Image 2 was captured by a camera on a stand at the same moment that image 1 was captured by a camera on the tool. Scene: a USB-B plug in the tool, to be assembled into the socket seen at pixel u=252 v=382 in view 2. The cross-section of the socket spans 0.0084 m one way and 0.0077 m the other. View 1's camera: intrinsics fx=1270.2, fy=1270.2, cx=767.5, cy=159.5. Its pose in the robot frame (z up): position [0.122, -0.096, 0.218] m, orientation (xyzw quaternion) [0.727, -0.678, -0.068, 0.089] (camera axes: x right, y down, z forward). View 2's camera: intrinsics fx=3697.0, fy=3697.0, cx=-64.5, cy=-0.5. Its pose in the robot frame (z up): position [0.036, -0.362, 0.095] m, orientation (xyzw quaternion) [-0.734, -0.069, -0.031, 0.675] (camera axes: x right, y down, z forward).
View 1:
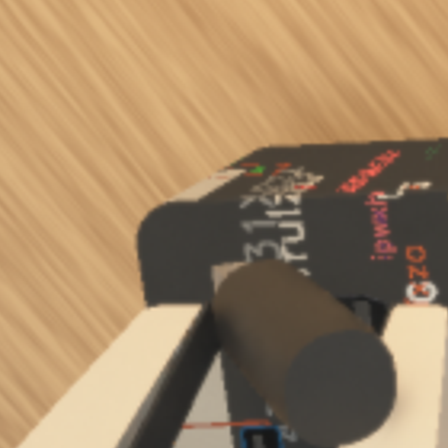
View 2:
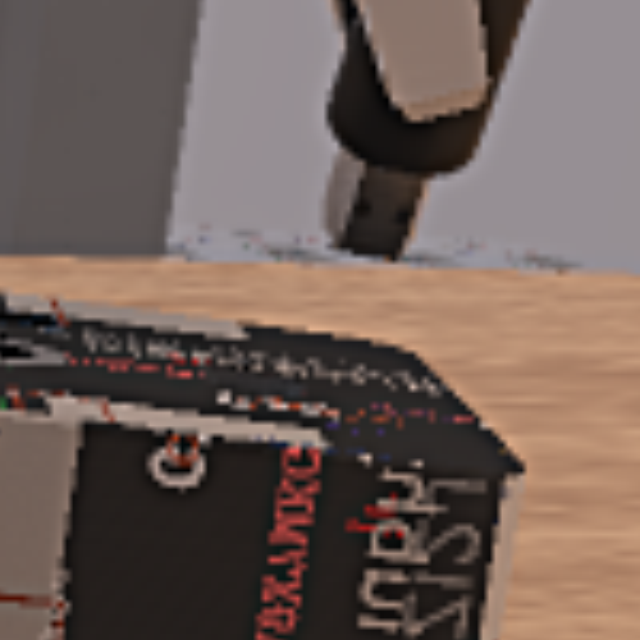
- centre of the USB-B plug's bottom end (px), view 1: (242, 290)
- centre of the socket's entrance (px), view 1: (361, 323)
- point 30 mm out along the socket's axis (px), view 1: (292, 406)
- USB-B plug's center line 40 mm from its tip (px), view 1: (321, 368)
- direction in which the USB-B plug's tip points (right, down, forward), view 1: [-0.56, -0.13, 0.82]
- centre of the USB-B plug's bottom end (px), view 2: (366, 232)
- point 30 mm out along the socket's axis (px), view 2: (303, 41)
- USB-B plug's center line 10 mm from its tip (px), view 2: (394, 148)
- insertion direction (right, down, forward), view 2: [-0.14, 0.99, 0.09]
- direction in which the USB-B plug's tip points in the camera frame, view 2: [-0.17, 0.77, 0.61]
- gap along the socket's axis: 12.8 mm
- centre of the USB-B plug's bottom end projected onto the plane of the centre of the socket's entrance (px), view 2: (345, 372)
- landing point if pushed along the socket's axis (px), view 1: (276, 262)
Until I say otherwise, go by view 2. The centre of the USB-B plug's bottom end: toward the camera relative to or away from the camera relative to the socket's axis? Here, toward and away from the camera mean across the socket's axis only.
away
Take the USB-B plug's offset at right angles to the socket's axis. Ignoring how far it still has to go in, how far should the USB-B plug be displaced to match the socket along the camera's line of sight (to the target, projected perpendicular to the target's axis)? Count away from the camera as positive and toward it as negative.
-13.1 mm
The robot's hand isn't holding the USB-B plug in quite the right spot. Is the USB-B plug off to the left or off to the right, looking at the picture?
It's off to the right.
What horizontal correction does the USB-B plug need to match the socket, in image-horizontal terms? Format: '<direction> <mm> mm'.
left 7.9 mm
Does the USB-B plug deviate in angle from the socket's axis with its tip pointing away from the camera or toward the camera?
away
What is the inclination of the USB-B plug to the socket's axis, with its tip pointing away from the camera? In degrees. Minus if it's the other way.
32
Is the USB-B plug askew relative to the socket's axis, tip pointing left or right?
left
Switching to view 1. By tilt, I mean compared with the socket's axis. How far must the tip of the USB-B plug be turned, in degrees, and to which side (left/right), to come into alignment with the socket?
33 degrees, right
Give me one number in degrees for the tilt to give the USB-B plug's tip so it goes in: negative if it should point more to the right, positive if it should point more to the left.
-33°
